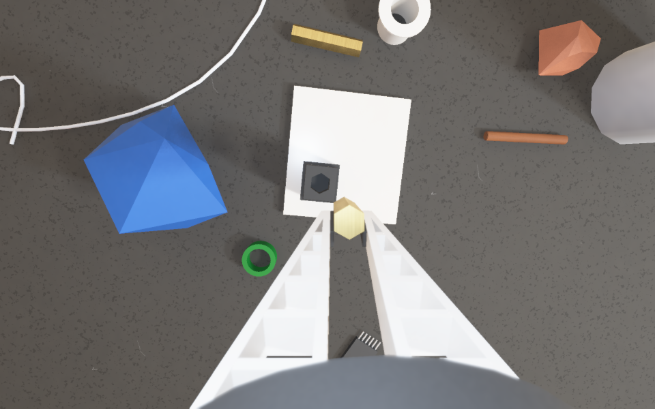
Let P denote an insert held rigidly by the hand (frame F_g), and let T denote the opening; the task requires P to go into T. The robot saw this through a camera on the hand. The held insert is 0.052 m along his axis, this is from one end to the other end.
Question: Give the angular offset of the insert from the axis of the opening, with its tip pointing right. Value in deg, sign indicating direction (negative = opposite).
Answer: +3
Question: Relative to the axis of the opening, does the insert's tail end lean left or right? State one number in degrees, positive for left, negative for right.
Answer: +3
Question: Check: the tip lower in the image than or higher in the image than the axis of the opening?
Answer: lower
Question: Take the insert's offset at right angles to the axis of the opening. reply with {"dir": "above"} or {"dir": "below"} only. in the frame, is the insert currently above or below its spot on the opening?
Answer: {"dir": "below"}
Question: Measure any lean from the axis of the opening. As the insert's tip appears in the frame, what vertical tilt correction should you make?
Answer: Tip tilted up
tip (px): (344, 208)
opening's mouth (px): (320, 183)
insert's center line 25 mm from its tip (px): (346, 214)
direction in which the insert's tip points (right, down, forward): [-0.01, -0.09, 1.00]
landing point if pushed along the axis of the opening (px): (337, 199)
